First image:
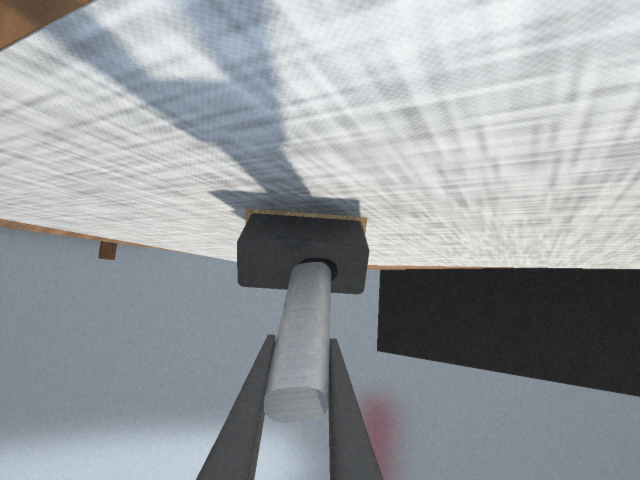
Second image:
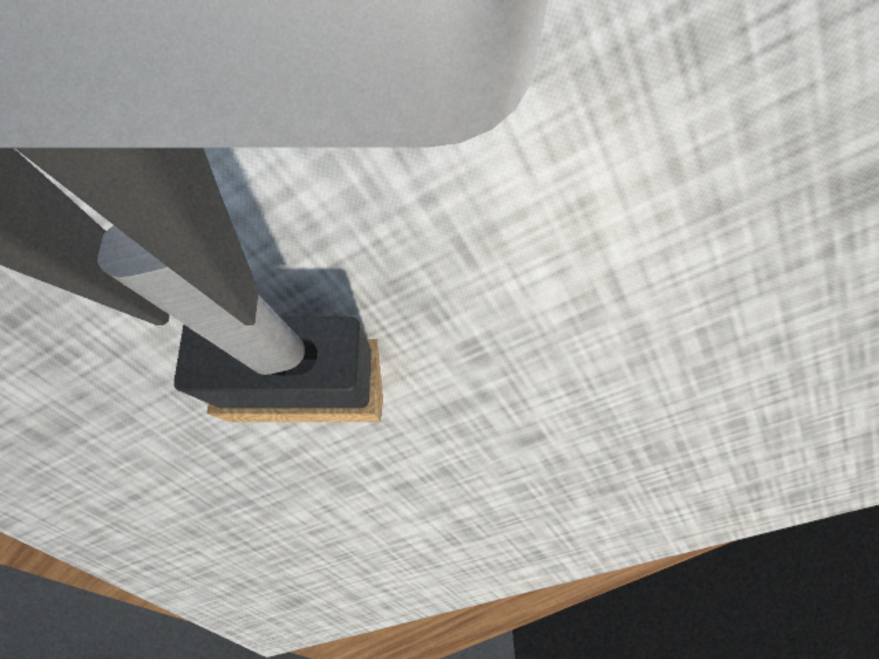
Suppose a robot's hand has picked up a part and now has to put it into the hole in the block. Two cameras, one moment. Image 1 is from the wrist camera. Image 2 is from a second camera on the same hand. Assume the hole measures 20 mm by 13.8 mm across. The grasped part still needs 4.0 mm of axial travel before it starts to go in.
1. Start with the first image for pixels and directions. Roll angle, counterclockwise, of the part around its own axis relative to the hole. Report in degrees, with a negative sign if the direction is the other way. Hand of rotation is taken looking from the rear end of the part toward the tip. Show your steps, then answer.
Across its tip, its midline runs from (291, 277) to (330, 272)
Matched to the hole, that would run from (291, 273) to (330, 276)
So it's rolled about 14° counterclockwise
Answer: 14
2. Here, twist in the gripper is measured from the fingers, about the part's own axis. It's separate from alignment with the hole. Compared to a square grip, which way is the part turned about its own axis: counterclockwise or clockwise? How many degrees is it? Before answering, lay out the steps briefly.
Across its tip, its midline runs from (291, 277) to (330, 272)
Square in the fingers, that would run from (291, 273) to (330, 276)
So it's rolled about 14° counterclockwise
Answer: 14° counterclockwise
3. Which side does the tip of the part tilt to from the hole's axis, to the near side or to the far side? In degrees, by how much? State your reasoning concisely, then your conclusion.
If it were straight, the part would be seen about 29° from end-on
It's seen about 28° from end-on
Its rear end leans 29 - 28 = 1° to the near side, so its tip points to the far side
Answer: 1° to the far side
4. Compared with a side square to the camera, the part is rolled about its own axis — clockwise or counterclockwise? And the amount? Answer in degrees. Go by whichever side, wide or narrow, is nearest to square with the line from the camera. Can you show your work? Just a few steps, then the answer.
Across its tip, its midline runs from (291, 277) to (330, 272)
Square to the camera, that would run from (291, 272) to (330, 277)
So it's rolled about 16° counterclockwise
Answer: 16° counterclockwise
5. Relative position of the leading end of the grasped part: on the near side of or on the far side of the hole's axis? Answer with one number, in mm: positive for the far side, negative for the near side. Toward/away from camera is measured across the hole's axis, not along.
0.2
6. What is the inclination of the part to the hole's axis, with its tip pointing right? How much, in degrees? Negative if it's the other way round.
2
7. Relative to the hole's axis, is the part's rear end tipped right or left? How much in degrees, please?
2° left
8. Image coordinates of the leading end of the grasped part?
(311, 274)
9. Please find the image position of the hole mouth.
(317, 270)
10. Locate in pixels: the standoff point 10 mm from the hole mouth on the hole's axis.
(317, 280)
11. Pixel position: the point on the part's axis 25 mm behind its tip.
(307, 303)
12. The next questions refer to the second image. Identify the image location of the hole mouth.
(289, 356)
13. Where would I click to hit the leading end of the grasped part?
(276, 353)
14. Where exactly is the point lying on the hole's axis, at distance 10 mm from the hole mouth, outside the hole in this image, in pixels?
(280, 347)
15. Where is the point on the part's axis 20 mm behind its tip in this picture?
(255, 335)
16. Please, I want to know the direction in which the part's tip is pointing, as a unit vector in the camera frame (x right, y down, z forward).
[0.04, 0.32, 0.95]
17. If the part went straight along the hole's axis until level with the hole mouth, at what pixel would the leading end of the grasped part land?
(280, 356)
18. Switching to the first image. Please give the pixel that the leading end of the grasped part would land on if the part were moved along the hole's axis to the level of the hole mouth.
(311, 270)
